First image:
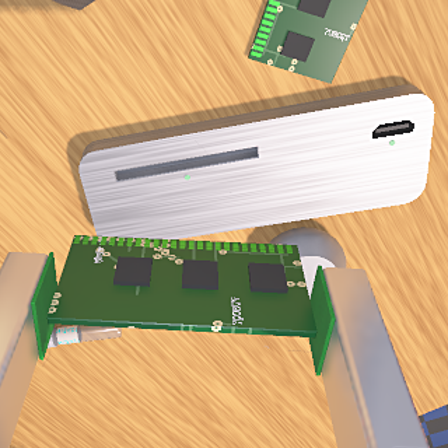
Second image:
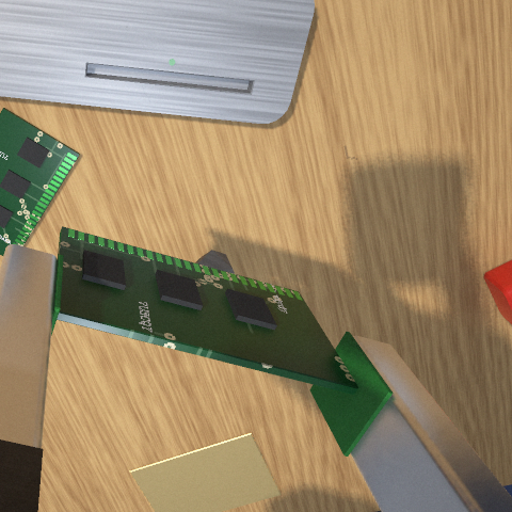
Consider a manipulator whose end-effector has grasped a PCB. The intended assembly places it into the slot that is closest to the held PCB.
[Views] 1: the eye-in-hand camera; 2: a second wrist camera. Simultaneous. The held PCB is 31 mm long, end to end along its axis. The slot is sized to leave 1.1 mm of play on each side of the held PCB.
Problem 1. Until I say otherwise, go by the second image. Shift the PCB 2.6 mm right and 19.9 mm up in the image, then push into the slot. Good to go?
Not yet. Tilt the PCB's tail end 3° left, pivoting on its leading end. Turn it 11° counterclockwise, as seen from its tail end. Then make that move, and push it straight in.
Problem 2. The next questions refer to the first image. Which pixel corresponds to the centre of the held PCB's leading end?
(184, 242)
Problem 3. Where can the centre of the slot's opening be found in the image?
(185, 164)
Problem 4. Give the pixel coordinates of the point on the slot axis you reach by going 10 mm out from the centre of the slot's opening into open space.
(186, 176)
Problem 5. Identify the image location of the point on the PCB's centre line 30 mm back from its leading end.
(180, 324)
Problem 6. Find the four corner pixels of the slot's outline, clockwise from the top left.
(114, 171), (257, 147), (257, 157), (116, 181)
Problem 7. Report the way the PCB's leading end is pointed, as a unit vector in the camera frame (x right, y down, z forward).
[0.07, -0.64, 0.76]
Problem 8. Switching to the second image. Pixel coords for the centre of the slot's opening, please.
(169, 78)
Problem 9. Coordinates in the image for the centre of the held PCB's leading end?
(182, 262)
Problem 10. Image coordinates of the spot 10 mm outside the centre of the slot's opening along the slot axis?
(171, 84)
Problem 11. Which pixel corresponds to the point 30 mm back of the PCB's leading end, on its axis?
(209, 350)
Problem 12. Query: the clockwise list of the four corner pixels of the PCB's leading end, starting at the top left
(64, 226), (295, 290), (292, 296), (62, 233)
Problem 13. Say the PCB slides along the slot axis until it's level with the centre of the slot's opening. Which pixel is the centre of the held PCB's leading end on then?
(157, 140)
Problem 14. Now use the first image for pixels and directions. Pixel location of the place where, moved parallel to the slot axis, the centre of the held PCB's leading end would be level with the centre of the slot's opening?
(178, 110)
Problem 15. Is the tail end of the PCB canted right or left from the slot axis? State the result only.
Left
